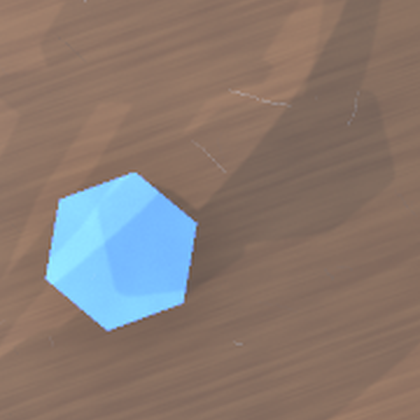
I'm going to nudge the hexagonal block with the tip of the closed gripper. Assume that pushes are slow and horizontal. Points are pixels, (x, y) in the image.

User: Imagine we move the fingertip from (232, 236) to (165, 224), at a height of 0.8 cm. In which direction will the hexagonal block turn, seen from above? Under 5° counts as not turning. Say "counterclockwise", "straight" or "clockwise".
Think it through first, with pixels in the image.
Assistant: In the image, it goes mostly left.
The center of mass is at (120, 251).
The push's line passes above the center of mass.
Pushing left, above the center of mass, turns it counterclockwise.
Answer: counterclockwise
